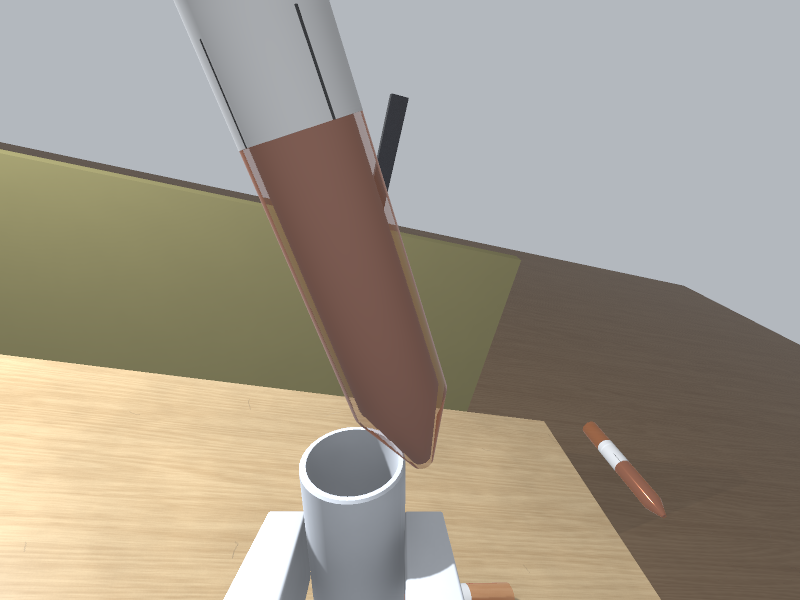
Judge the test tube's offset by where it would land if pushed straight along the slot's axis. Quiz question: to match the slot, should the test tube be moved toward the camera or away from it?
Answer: Away from it
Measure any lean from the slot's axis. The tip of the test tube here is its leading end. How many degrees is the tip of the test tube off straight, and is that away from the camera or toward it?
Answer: 2°, away from the camera
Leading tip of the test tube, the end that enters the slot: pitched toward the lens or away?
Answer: Away
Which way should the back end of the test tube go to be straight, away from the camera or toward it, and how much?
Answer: Away from the camera, 2 degrees.
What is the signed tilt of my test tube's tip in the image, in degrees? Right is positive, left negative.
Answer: 17°
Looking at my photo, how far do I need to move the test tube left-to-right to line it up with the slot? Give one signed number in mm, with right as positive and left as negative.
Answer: -12.6 mm
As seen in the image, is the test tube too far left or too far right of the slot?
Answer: Too far right
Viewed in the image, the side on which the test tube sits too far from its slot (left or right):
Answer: Right
